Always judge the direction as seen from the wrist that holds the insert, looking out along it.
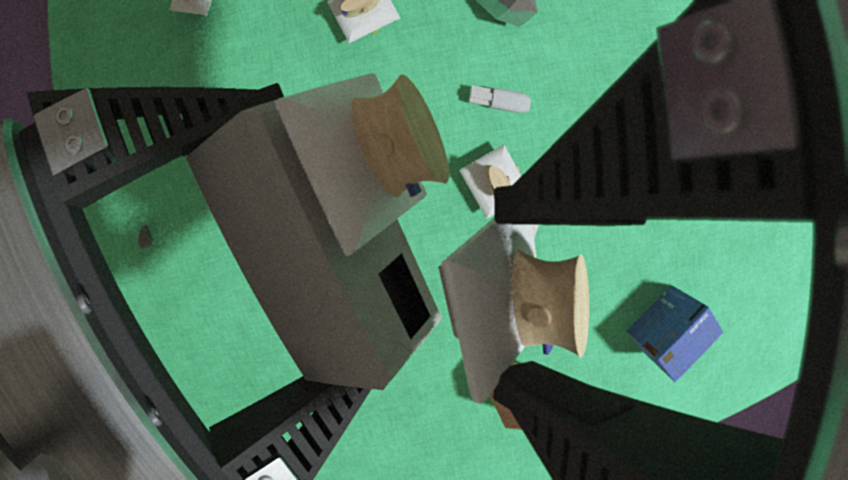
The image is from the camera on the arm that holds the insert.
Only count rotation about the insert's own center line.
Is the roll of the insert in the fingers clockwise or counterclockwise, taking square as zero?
counterclockwise

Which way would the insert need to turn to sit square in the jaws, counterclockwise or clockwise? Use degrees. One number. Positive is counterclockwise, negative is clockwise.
-22
